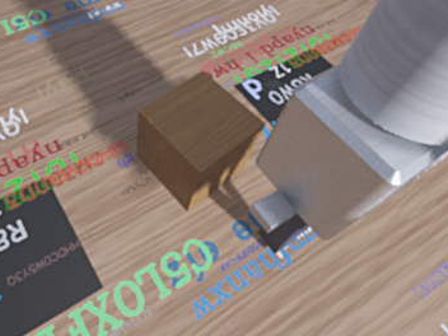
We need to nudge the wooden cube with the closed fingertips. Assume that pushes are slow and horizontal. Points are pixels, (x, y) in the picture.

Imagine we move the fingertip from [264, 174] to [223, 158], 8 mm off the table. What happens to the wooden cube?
It slides, and turns counterclockwise by about 5° (seen from above).
